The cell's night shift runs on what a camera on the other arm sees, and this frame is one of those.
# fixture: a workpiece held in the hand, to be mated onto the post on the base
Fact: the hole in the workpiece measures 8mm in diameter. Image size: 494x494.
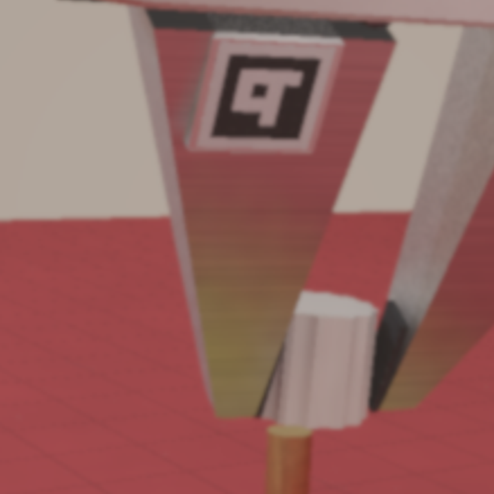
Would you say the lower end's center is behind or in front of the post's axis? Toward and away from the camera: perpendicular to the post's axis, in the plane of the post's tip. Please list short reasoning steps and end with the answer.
Lower end at (305, 410), post at (290, 430)
Gap along the axis ≈ 5.1 mm
Pushed straight on, it lands at (304, 440)
Its miss has a component of 9.2 px toward the viewer
Scale that way ≈ 1.57 px/mm
Offset = 9.2 / 1.57 = 5.9 mm
So: In front
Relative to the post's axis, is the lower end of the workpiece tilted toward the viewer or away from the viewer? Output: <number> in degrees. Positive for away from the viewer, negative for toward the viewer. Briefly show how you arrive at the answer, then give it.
If it were straight, the workpiece would be seen about 76° from end-on
It's seen about 74° from end-on
Its top leans 76 - 74 = 2° toward the viewer, so its lower end points away from the viewer
So: 2
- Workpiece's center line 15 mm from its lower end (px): (314, 322)
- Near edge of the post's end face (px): (289, 436)
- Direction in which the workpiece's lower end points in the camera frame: [-0.09, 0.98, 0.15]
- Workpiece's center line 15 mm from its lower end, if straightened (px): (310, 321)
